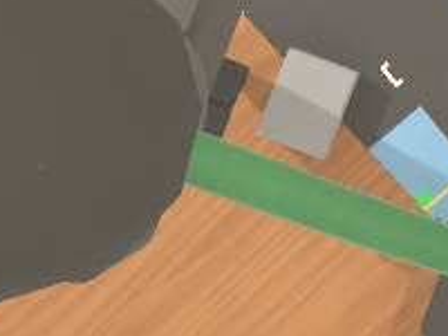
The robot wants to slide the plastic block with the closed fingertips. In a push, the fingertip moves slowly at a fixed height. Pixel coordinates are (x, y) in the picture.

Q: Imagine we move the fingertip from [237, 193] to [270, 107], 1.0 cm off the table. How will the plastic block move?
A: It slides, and turns clockwise by about 20° (seen from above).
